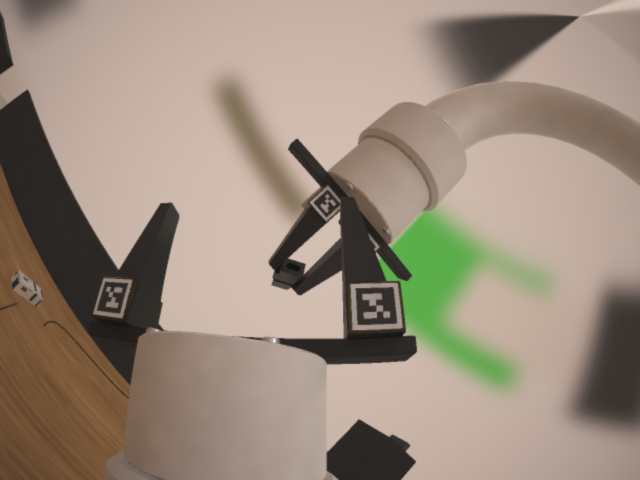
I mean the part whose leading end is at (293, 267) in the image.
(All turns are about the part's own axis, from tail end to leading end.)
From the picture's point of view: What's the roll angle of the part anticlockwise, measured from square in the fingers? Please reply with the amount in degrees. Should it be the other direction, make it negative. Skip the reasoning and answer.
28
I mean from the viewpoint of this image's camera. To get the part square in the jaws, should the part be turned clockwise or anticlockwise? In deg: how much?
clockwise, 28°
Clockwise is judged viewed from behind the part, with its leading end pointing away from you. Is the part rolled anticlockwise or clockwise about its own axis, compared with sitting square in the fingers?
clockwise
